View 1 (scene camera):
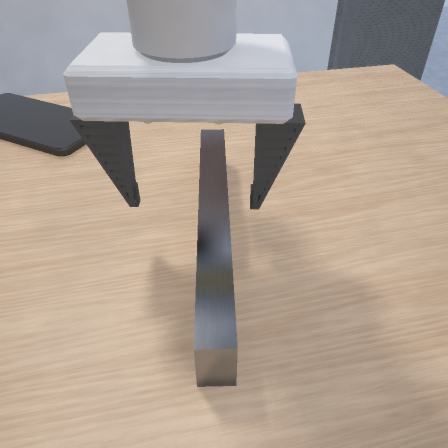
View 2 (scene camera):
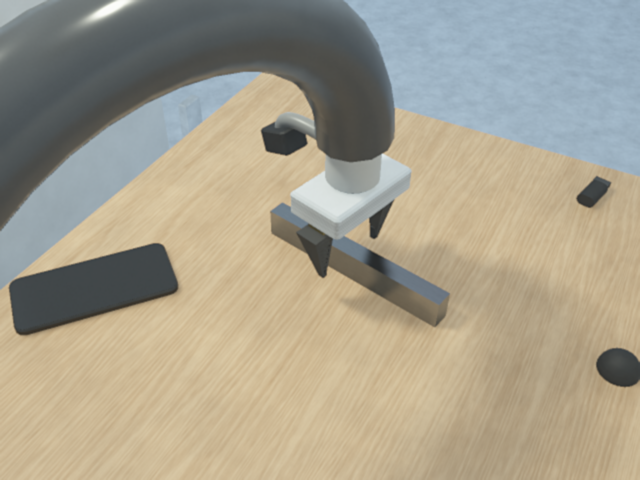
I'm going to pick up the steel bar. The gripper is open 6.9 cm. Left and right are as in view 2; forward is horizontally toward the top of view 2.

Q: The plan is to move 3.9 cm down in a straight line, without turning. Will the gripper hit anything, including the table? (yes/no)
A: yes
